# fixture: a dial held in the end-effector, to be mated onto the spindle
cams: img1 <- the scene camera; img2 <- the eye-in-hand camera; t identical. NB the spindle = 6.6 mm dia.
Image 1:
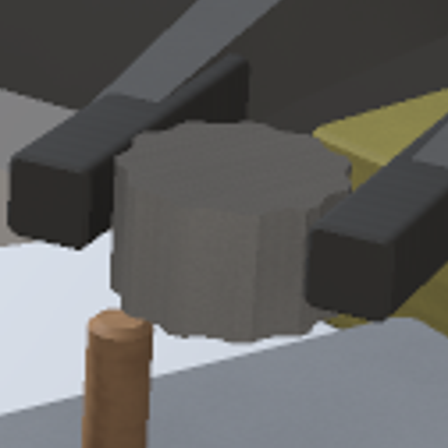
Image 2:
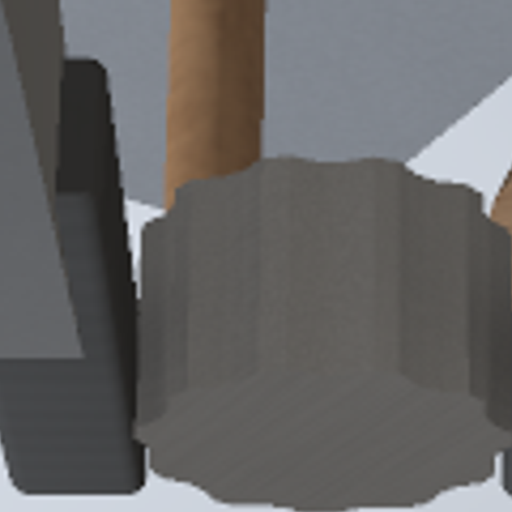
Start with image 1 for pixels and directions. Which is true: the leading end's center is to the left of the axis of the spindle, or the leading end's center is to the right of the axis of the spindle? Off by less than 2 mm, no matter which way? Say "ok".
right
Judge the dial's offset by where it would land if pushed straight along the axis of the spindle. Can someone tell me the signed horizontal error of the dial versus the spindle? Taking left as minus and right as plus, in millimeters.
+10 mm
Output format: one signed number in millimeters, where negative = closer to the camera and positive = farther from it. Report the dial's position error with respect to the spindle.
4
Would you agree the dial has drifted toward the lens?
No
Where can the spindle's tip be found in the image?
(121, 318)
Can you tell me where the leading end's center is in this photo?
(227, 292)
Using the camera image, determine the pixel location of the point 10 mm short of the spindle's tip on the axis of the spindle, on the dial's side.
(126, 225)
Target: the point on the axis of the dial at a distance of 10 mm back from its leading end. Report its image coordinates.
(233, 201)
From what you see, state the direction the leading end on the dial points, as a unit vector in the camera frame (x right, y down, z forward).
[-0.08, 0.91, 0.42]
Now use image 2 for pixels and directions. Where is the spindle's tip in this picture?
(210, 283)
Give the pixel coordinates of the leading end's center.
(325, 244)
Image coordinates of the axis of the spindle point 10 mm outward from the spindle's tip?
(207, 420)
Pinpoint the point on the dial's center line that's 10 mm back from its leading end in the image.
(324, 389)
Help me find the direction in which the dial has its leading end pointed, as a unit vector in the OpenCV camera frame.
[0.01, -0.96, 0.29]
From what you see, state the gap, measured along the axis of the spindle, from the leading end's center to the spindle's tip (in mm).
2 mm
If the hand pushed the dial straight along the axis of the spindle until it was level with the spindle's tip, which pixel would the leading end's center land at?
(326, 223)
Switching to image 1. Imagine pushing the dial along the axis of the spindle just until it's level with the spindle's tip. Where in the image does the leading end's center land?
(226, 305)
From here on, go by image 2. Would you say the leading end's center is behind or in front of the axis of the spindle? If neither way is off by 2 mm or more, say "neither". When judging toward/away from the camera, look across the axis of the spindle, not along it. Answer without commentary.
in front
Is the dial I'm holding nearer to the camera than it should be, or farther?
It's nearer than it should be.
